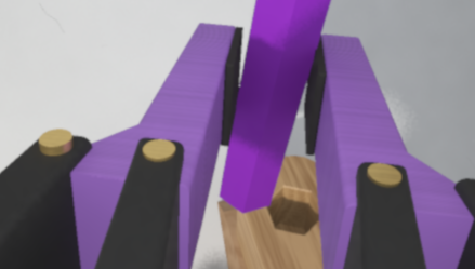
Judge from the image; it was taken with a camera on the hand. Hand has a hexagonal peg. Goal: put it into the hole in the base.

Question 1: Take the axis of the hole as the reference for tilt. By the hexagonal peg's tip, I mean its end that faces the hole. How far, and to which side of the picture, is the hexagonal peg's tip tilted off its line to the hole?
7° to the left
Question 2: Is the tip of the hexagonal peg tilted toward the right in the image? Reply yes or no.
no
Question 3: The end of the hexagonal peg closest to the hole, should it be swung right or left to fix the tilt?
It should be swung right.
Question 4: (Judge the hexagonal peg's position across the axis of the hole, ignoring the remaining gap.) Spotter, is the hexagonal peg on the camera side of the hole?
Yes
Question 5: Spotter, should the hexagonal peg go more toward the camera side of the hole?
No
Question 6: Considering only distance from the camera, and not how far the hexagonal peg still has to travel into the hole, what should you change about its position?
Move it farther from the camera
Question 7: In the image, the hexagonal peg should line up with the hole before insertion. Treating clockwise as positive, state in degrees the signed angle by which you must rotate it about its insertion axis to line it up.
-23°
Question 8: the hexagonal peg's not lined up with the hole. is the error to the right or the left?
to the left
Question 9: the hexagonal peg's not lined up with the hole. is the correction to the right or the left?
to the right
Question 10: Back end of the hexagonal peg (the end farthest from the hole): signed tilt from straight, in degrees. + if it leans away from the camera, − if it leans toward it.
3°
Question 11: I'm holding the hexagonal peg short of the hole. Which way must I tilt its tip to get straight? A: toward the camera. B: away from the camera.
B
